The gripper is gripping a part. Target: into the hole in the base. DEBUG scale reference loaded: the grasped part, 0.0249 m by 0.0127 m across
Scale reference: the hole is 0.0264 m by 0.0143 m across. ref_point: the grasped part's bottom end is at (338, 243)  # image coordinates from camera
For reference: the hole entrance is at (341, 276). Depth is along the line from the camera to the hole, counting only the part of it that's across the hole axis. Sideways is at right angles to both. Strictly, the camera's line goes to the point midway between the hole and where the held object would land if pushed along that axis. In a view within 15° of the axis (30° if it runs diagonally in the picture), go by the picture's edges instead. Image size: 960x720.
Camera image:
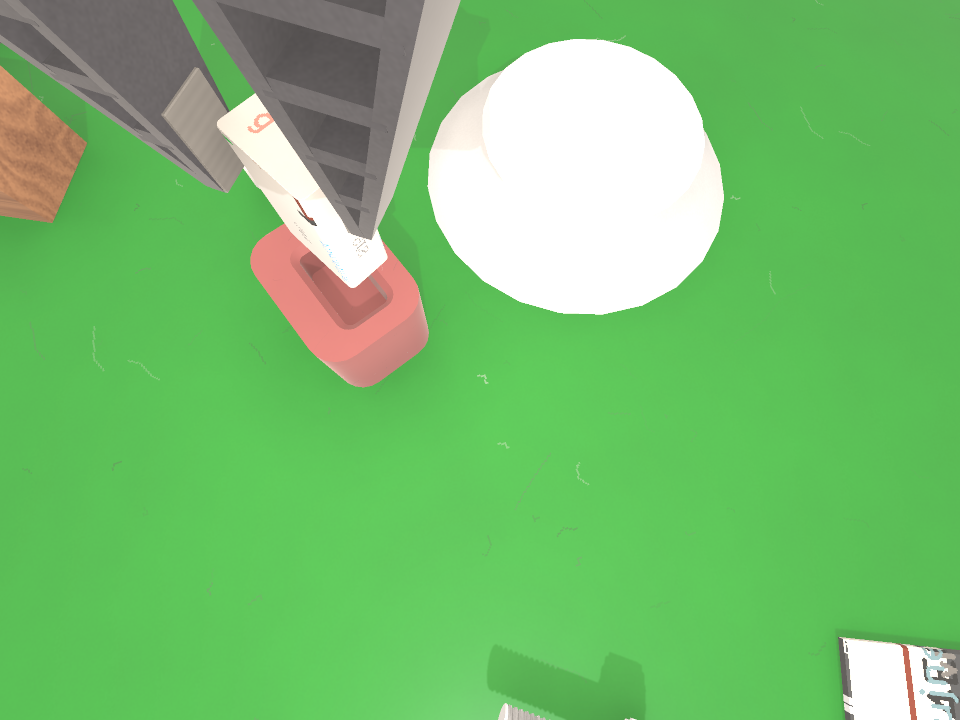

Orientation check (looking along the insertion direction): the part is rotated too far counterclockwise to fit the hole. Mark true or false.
True
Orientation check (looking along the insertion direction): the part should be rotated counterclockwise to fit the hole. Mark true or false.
False
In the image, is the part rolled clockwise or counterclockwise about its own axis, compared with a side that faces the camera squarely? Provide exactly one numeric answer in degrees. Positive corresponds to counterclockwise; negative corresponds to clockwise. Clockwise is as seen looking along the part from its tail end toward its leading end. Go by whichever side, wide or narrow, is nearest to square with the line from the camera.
16.9
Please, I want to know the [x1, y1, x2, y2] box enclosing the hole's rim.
[294, 229, 389, 325]
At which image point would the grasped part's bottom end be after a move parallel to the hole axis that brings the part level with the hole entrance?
(351, 267)
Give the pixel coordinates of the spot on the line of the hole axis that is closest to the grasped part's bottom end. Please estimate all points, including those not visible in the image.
(327, 253)
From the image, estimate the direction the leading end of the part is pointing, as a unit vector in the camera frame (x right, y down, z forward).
[-0.01, 0.29, 0.96]
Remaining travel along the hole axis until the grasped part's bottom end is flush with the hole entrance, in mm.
13 mm
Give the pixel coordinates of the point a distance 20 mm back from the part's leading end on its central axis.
(311, 193)
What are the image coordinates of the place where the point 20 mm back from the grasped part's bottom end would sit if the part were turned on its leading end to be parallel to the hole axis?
(313, 196)
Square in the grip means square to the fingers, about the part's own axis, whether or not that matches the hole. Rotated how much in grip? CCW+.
-23.5°
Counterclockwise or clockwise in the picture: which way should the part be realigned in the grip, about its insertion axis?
counterclockwise
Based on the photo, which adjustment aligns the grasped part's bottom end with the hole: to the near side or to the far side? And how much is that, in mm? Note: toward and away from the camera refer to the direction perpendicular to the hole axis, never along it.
1 mm to the near side
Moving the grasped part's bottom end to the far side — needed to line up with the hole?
No
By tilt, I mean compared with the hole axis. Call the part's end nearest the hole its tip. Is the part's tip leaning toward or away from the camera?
It's leaning toward the camera.
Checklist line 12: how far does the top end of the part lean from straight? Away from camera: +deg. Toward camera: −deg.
2.2°
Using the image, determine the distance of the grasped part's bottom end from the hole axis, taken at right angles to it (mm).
4
